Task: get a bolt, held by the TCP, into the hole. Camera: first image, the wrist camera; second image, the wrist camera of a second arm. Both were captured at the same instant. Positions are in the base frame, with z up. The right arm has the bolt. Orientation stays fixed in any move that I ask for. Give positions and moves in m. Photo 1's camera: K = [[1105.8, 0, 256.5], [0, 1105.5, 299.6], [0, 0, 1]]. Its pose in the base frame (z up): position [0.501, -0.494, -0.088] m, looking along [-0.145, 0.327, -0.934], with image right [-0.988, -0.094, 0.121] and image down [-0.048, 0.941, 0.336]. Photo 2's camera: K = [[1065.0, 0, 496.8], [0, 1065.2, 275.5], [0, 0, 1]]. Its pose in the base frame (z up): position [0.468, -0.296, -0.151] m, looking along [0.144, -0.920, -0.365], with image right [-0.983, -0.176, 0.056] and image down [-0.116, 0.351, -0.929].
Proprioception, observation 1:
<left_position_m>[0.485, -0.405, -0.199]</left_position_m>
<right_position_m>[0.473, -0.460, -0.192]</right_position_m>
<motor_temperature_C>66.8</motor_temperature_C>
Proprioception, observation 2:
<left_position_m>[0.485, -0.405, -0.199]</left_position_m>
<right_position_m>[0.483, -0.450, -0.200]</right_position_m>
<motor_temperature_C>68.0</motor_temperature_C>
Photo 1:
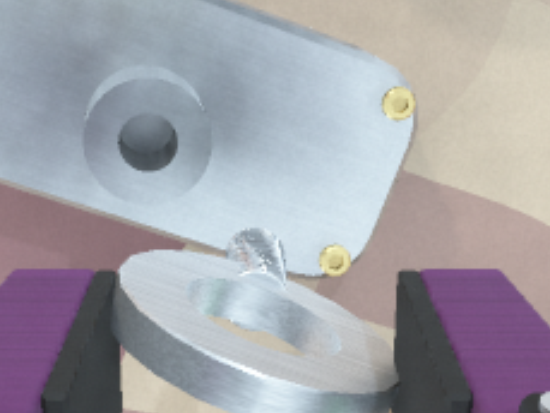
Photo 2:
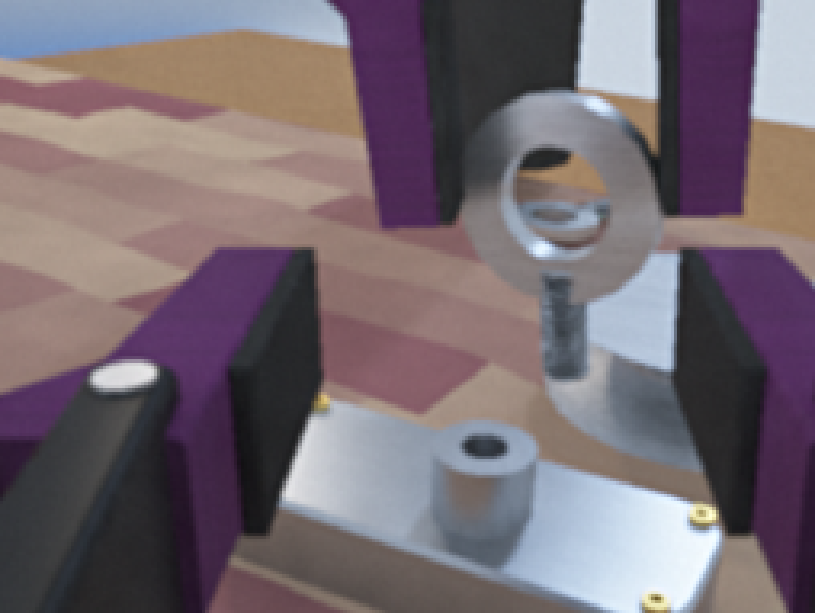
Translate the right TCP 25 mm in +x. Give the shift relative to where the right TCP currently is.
[0.025, 0.000, 0.000]
